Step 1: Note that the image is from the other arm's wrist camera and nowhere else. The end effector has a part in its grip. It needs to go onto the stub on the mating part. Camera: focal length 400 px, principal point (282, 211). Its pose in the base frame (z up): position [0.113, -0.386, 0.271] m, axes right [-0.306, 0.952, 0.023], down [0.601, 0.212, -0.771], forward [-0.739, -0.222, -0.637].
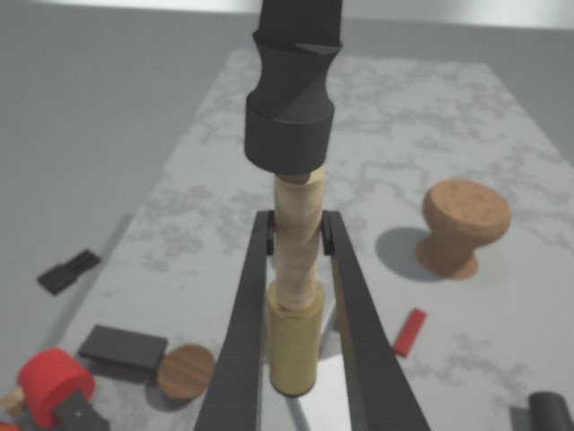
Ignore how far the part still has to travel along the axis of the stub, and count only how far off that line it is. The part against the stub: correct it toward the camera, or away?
away

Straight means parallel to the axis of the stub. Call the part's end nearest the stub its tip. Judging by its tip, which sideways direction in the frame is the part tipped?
Left

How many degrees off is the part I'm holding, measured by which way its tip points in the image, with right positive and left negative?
-5°

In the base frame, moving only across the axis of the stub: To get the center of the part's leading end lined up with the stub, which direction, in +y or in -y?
+y

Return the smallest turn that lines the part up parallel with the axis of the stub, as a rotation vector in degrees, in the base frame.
[5, 2, 0]

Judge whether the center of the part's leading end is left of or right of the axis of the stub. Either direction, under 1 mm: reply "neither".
Left

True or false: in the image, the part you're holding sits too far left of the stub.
True

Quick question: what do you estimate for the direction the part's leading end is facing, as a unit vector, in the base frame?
[0.03, -0.07, -1.00]

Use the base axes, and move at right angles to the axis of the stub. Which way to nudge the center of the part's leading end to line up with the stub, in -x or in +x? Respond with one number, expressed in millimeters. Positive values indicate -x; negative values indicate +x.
1.9
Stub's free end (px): (299, 169)
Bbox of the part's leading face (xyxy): [243, 132, 325, 176]
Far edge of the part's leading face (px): (285, 133)
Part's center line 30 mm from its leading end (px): (298, 35)
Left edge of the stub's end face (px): (273, 169)
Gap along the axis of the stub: 5.9 mm
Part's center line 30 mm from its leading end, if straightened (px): (285, 35)
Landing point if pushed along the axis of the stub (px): (284, 171)
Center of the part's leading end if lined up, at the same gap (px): (300, 151)
